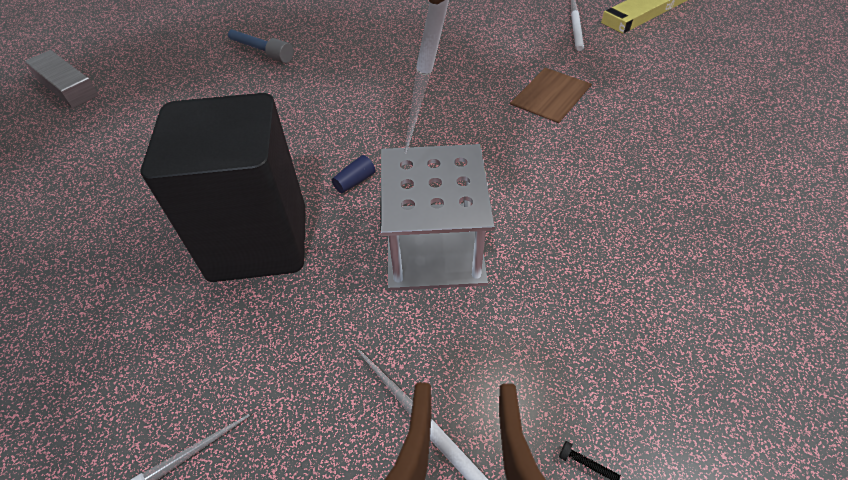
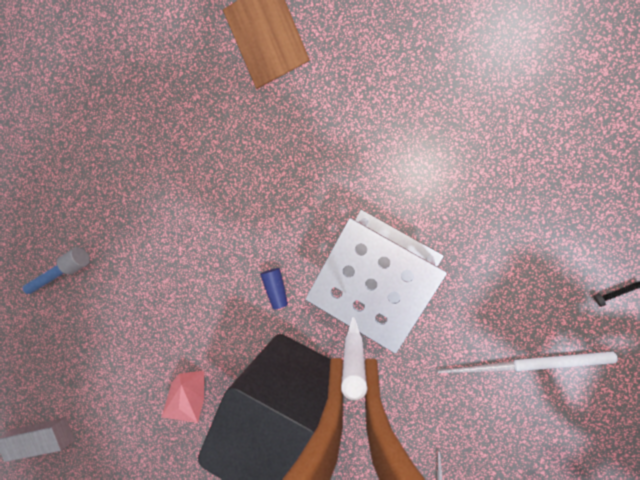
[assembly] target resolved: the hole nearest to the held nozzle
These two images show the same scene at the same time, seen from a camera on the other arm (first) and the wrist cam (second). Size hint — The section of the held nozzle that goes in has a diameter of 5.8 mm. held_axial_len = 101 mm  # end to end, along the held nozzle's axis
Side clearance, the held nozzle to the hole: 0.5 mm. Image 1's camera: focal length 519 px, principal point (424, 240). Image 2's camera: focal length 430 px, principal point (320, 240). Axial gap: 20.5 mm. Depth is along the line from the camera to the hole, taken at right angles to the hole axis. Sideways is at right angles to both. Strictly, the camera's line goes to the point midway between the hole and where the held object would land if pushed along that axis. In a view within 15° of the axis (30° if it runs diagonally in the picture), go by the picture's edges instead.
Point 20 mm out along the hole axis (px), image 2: (353, 318)
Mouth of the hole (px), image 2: (358, 305)
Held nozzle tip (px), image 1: (405, 152)
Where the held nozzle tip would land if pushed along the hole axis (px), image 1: (407, 184)
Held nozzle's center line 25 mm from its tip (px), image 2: (353, 328)
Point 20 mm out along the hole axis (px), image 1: (405, 153)
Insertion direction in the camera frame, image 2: [0.23, -0.16, 0.96]

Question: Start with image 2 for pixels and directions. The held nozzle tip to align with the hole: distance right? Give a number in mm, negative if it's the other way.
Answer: -0.3
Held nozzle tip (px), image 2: (353, 318)

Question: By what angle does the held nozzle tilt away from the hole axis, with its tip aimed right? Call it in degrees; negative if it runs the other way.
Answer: -4

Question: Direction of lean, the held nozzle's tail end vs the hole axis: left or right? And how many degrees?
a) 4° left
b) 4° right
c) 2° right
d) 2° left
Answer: b
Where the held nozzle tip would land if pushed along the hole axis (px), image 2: (359, 305)

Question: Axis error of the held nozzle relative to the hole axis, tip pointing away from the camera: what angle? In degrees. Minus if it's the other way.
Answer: 12

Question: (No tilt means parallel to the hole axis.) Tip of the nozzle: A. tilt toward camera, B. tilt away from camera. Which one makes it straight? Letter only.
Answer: A
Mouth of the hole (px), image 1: (407, 184)
